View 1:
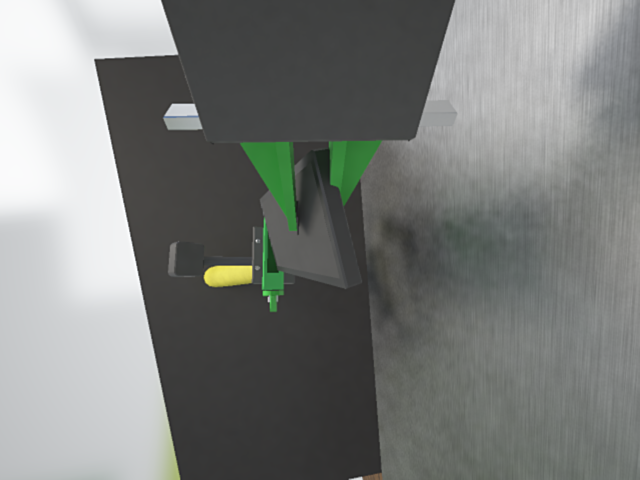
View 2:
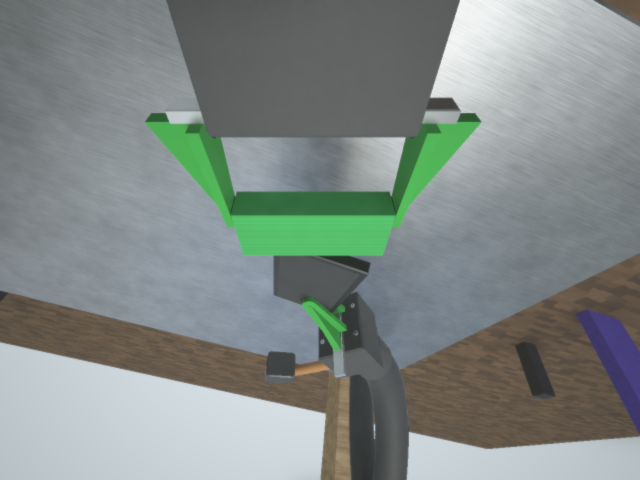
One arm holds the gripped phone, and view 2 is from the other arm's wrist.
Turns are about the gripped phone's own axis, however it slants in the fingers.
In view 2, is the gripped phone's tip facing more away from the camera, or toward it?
Toward
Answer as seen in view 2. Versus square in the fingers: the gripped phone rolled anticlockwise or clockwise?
Clockwise
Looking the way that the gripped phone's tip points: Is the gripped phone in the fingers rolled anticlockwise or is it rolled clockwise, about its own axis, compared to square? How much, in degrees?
Anticlockwise, 14 deg
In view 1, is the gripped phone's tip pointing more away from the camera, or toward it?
Away
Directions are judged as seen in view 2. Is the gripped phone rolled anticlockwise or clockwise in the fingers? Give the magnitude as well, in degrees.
Clockwise, 14 deg
